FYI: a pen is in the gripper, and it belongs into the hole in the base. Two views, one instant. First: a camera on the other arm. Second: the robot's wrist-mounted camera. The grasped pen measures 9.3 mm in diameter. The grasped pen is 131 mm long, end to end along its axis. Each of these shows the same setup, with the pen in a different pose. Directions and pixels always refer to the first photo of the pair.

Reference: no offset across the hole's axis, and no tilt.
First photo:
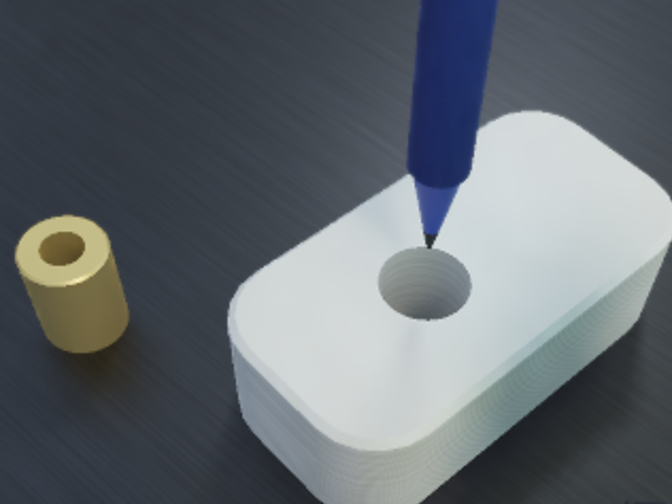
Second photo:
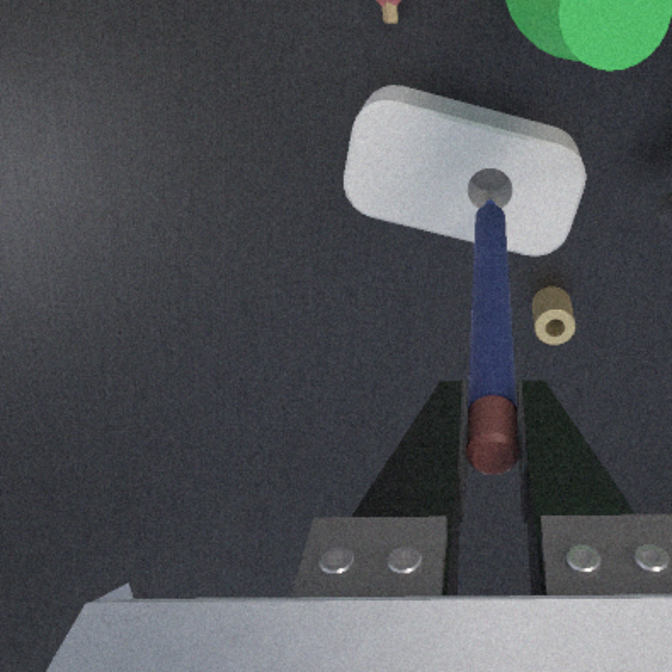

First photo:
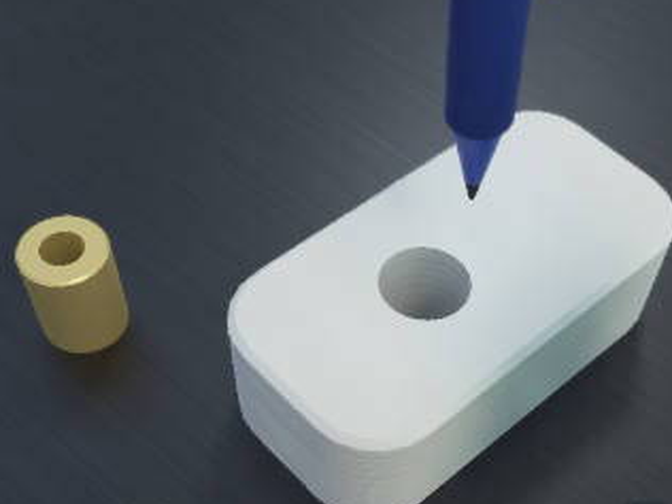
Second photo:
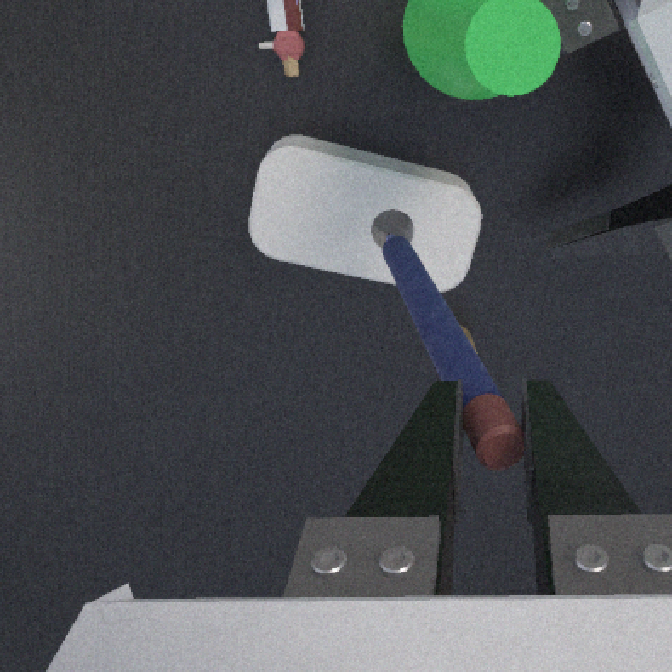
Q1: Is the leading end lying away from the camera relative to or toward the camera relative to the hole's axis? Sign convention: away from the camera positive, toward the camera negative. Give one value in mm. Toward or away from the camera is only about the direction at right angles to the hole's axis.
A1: -0.1
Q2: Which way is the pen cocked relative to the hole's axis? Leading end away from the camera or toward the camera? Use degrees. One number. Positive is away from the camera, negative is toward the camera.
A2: 6
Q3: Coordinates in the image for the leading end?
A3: [471, 197]
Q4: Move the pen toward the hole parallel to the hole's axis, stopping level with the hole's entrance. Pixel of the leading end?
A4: [456, 287]
